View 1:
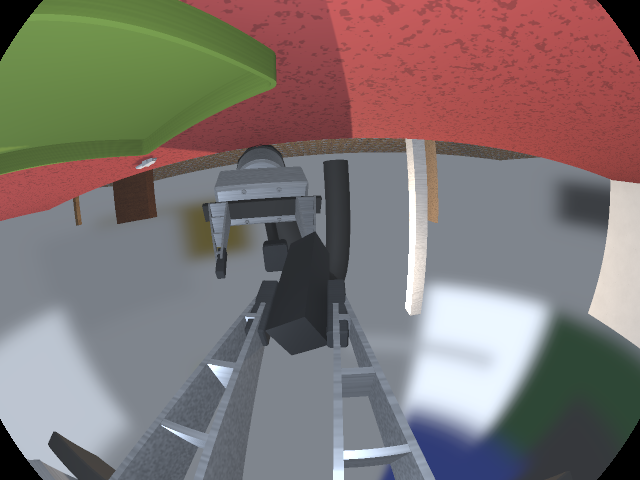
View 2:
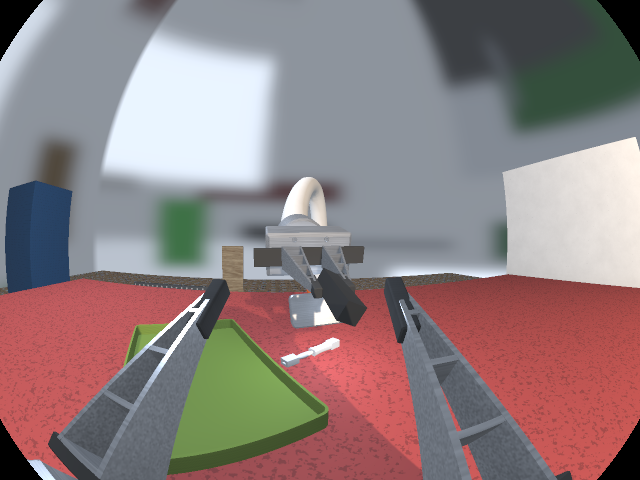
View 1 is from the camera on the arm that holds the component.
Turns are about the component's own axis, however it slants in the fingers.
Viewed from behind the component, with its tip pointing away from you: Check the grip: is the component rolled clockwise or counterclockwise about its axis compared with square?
Counterclockwise
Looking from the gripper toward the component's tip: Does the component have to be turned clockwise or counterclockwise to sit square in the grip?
Clockwise
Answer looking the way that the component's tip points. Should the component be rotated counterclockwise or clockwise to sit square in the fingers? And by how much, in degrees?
27 degrees clockwise
